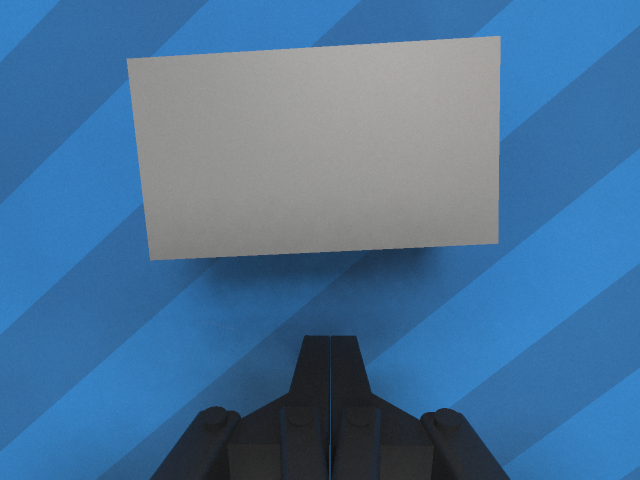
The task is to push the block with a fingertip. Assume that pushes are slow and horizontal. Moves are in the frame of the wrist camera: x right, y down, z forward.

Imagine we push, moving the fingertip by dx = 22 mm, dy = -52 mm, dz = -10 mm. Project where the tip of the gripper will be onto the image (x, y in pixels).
[426, 156]

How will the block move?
It slides, and turns counterclockwise by about 20° (seen from above).

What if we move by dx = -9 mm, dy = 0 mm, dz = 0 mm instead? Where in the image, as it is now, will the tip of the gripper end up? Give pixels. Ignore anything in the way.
[293, 375]
